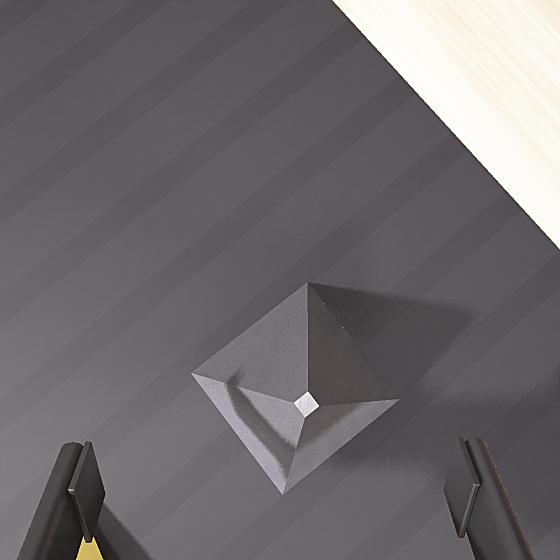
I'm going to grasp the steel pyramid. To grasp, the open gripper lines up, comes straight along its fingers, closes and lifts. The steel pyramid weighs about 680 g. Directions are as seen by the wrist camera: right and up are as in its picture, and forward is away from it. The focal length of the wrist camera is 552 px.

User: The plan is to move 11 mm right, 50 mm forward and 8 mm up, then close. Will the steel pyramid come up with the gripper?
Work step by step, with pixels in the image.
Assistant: Open fingertips: (179, 394) and (438, 391)
Their height above the table: 21 mm
Way in: clear.
The fingers overlap it by 32 mm from their tips.
They meet a corner or a slope.
That's too steep for friction to hold.
Answer: No
